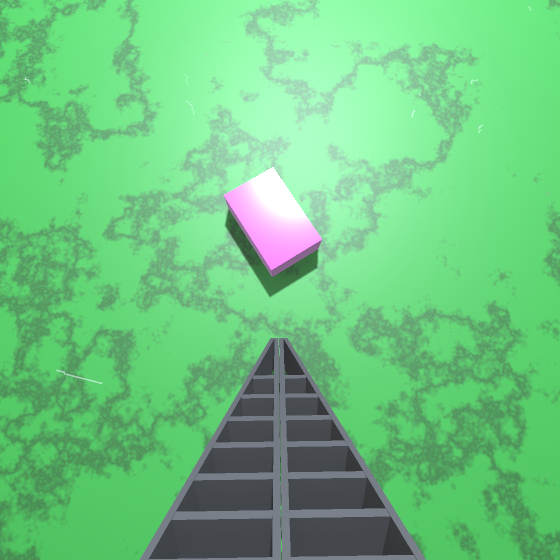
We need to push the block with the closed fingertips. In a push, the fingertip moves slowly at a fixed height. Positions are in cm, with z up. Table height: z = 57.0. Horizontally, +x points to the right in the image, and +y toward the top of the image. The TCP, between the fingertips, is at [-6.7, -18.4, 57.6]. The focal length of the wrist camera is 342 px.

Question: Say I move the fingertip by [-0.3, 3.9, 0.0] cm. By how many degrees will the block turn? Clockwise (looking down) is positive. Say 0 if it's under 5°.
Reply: 0
